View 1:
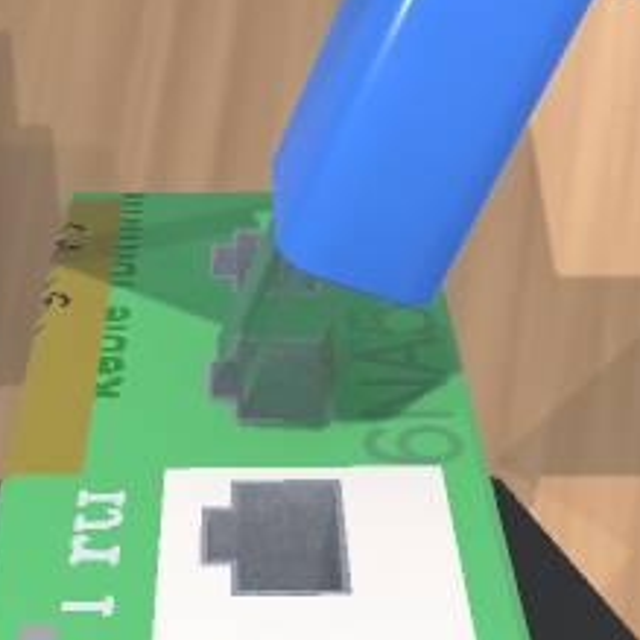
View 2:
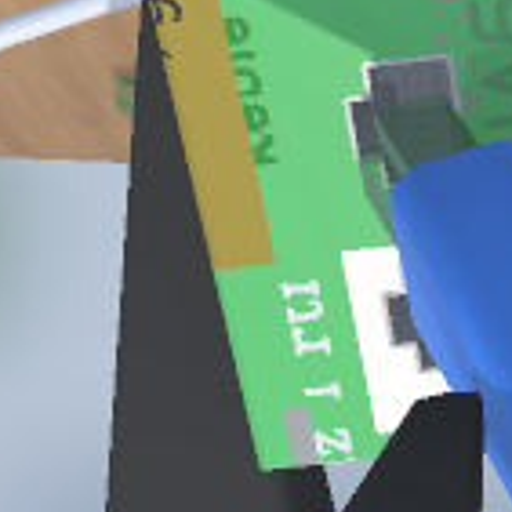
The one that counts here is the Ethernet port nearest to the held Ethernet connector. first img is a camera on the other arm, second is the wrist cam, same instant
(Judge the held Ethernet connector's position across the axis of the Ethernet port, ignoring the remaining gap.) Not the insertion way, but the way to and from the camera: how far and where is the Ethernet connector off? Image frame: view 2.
2.4 mm too far from the camera

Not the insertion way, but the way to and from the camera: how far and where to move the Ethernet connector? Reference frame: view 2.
2.4 mm closer to the camera

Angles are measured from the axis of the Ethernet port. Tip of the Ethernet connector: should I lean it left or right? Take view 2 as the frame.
Right.
